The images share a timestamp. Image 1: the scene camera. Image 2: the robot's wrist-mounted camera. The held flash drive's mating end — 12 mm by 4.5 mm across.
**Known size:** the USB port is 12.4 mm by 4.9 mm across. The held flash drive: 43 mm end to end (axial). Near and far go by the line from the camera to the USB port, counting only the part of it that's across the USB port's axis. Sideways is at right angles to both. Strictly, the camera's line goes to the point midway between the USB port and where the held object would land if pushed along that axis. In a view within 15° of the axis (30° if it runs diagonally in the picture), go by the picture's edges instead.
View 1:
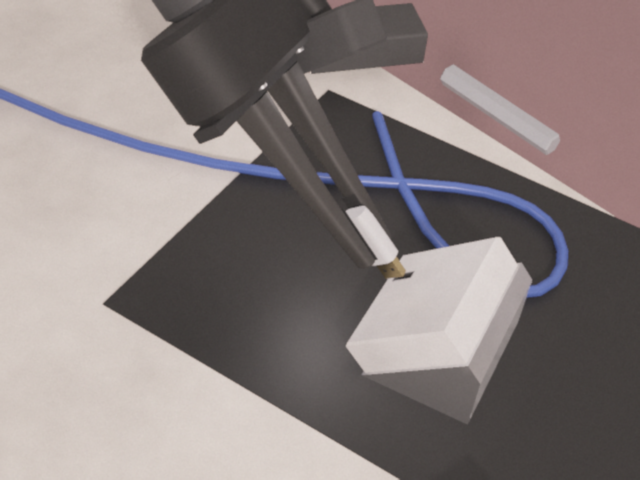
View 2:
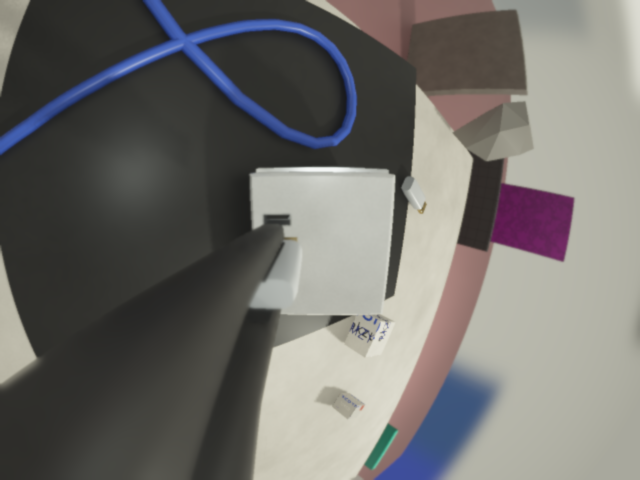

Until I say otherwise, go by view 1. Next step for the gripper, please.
Swing the held flash drive's tail end 2.4 deg away from the viewer, pivoting on its tip. Shift the held flash drive 2.9 mm to the right and 8.4 mm away from the viewer. Then guide it straight in.
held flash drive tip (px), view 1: (396, 275)
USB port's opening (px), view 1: (403, 276)
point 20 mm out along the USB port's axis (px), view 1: (384, 247)
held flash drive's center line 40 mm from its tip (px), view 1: (355, 217)
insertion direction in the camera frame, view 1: [0.54, 0.76, 0.36]
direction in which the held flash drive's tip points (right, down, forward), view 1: [0.54, 0.74, 0.40]
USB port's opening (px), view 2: (276, 219)
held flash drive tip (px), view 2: (283, 241)
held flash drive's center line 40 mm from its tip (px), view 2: (268, 288)
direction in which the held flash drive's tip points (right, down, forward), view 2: [-0.01, -0.33, 0.94]
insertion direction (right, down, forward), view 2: [0.01, -0.30, 0.95]
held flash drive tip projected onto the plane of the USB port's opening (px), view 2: (286, 236)
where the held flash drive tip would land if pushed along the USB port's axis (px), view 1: (402, 285)
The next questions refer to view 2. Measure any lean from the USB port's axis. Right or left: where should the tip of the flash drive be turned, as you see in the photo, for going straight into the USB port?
right
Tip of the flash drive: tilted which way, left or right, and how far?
2.1° to the left
